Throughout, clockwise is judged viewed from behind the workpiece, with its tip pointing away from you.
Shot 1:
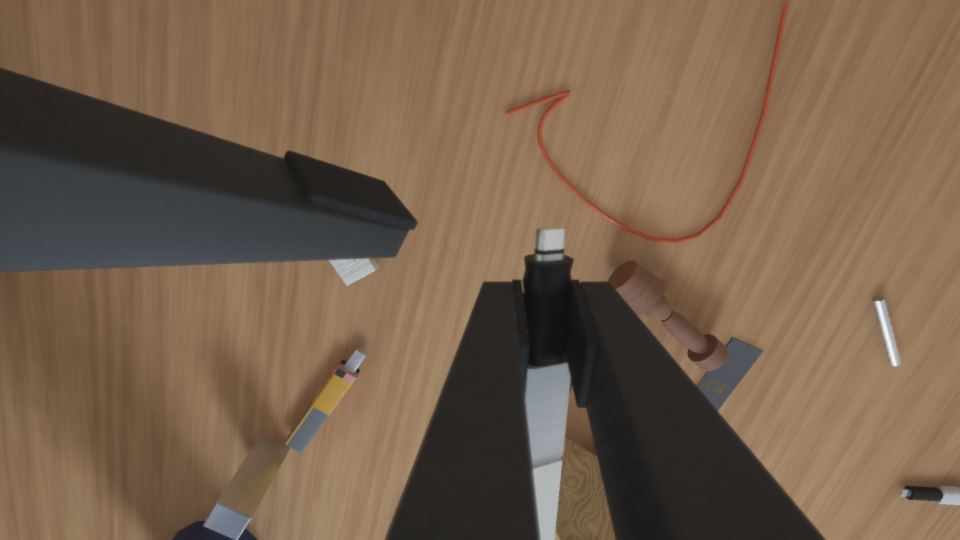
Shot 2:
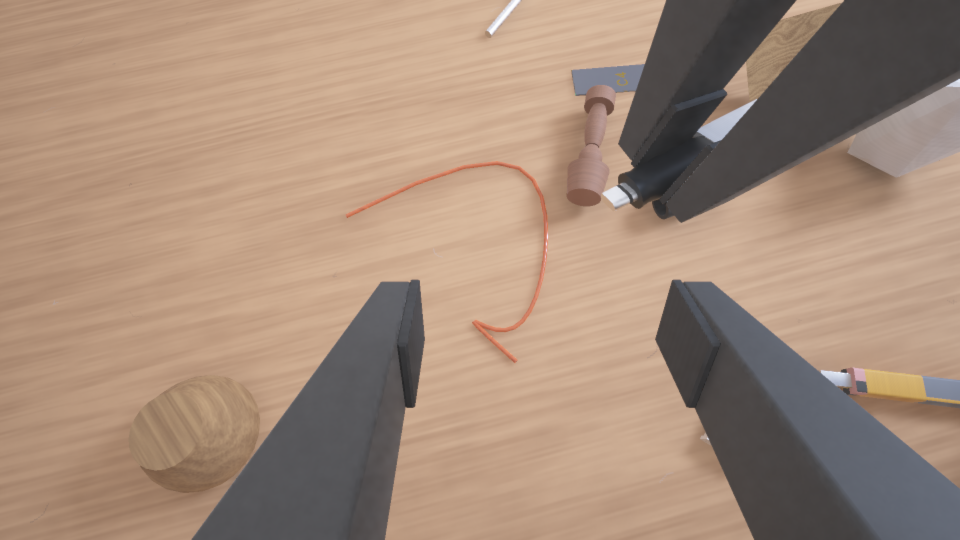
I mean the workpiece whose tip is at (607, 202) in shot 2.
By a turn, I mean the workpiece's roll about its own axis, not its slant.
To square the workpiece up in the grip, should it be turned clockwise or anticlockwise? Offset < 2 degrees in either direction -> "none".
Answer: Anticlockwise
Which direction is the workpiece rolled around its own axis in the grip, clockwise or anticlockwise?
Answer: Clockwise
